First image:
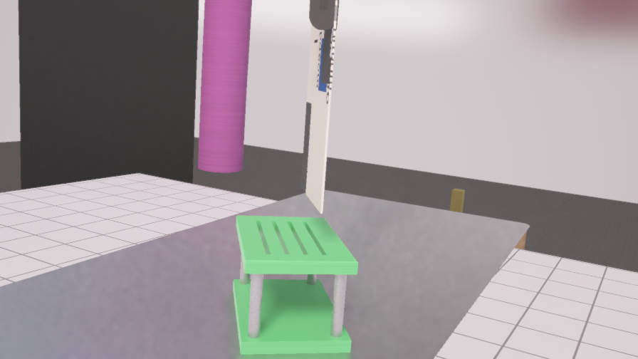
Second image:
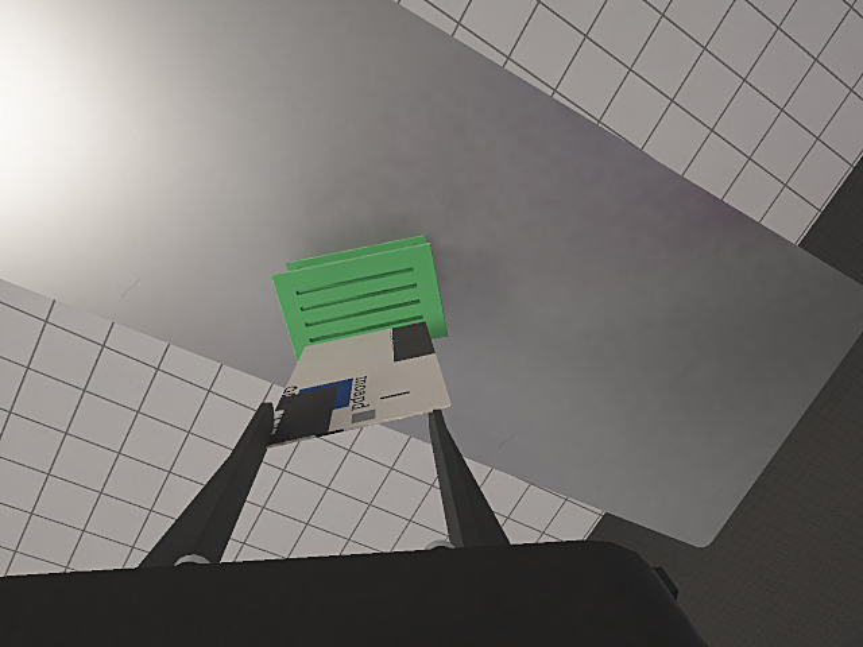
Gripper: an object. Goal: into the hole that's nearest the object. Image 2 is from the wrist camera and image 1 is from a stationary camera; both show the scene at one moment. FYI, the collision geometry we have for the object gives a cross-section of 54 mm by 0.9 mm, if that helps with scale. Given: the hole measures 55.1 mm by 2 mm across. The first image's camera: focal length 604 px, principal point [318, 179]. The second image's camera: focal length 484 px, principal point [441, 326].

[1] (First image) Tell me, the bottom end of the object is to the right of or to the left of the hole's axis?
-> left
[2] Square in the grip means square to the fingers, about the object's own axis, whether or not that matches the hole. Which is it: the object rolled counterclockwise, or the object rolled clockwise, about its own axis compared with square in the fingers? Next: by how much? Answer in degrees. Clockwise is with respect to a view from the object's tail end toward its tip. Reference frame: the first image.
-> 12 degrees counterclockwise
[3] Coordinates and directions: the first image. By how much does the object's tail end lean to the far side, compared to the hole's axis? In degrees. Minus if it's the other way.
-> 0
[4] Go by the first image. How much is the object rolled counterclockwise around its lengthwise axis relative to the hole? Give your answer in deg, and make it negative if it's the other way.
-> 0
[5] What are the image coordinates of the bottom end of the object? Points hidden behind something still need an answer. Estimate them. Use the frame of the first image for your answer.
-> [310, 199]
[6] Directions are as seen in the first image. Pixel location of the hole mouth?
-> [313, 236]
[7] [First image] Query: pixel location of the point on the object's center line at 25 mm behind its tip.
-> [314, 145]
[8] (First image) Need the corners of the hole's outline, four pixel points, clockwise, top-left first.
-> [302, 221], [306, 222], [326, 254], [322, 254]
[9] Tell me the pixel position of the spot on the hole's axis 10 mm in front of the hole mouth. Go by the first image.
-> [314, 215]
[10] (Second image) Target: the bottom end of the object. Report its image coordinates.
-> [366, 334]
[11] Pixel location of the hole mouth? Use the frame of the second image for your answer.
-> [366, 328]
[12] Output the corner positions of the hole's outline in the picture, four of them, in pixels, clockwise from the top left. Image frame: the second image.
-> [309, 338], [422, 314], [422, 318], [311, 342]
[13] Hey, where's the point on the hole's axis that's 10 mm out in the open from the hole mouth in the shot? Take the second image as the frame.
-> [366, 334]
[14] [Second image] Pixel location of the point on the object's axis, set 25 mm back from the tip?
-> [363, 353]
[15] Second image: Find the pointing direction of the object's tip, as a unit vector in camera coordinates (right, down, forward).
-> [-0.12, -0.28, 0.95]
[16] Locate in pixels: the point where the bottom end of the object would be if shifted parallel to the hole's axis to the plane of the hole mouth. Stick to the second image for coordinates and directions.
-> [367, 323]
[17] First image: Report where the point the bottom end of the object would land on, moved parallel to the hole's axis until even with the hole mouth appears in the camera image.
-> [308, 236]
